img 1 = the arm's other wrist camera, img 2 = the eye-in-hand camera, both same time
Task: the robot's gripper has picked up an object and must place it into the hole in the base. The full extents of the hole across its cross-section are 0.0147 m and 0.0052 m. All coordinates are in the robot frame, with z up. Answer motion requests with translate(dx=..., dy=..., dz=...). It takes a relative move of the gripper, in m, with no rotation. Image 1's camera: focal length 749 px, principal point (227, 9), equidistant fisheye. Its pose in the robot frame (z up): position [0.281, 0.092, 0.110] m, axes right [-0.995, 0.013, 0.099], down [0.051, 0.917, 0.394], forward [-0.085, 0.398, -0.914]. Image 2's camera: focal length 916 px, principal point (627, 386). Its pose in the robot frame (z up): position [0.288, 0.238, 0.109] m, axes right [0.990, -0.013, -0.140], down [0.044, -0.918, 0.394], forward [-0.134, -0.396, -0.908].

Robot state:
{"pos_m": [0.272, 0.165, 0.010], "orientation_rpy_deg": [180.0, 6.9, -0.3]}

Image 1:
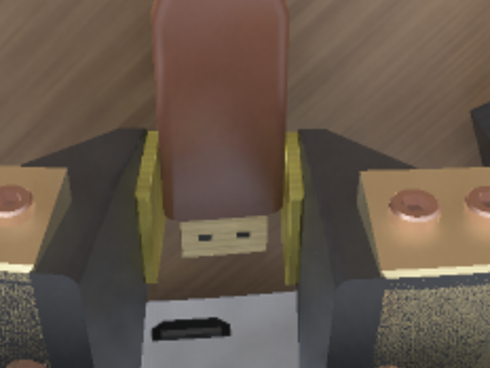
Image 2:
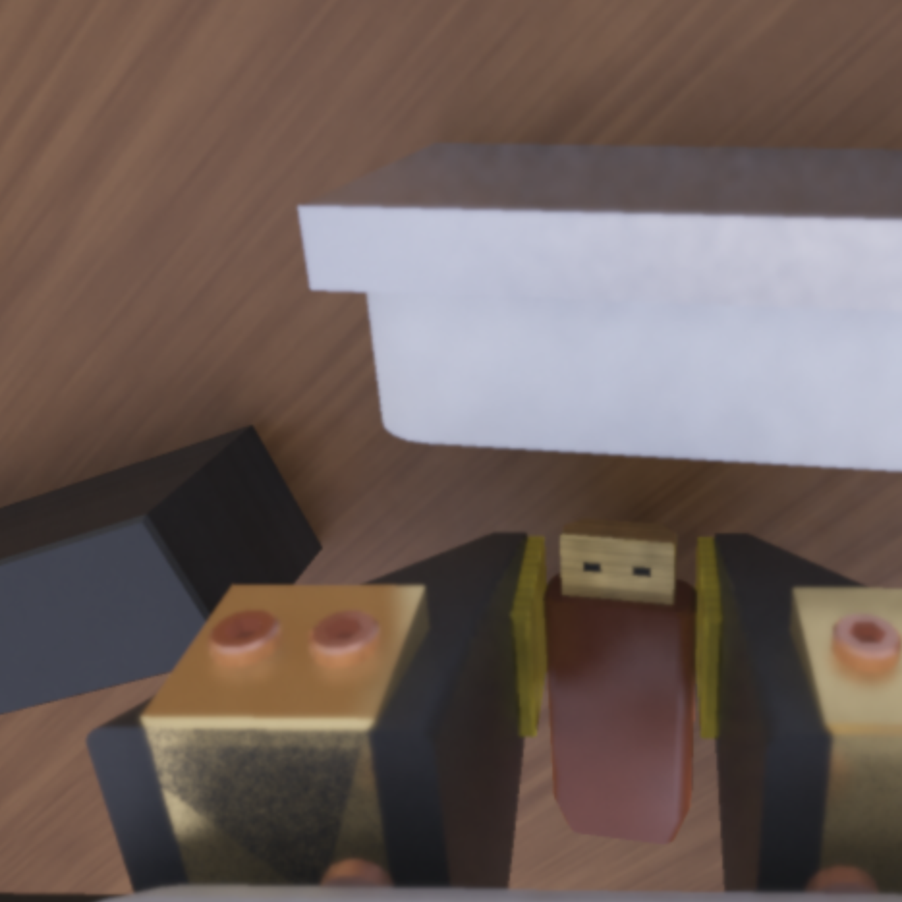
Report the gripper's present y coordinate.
0.165
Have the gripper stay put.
translate(dx=0.000, dy=0.000, dz=0.000)
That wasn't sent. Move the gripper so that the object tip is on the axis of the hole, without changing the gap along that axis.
translate(dx=0.006, dy=0.000, dz=-0.001)
